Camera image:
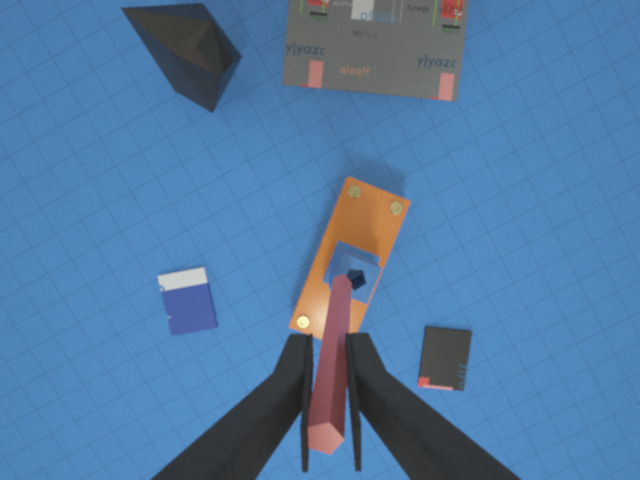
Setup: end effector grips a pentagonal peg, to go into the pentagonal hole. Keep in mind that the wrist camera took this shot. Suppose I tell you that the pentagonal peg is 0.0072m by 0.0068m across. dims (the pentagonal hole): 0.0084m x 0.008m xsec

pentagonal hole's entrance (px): [355, 279]
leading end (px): [341, 282]
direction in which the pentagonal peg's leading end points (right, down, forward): [0.09, -0.28, 0.96]
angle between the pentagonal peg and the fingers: 6°
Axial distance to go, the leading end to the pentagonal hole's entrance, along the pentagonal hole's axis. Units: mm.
Unclear from nearly end-on: roughly 0 to 11 mm. A side view would settle it.
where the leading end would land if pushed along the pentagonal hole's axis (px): [341, 281]
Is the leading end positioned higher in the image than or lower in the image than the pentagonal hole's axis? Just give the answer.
lower
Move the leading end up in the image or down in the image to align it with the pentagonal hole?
up
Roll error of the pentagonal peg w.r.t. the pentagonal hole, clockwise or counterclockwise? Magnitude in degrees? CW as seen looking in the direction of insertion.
counterclockwise, 23°
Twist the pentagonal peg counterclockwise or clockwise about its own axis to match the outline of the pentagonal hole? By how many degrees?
clockwise, 23°
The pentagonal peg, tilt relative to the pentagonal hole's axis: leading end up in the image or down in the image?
up
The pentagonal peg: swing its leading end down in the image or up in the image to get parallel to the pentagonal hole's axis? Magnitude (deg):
down, 11°
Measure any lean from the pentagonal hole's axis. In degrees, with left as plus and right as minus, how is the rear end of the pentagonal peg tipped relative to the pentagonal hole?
+5°
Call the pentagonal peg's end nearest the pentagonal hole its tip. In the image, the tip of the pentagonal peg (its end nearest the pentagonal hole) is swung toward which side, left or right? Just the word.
right
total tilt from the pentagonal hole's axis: 12°
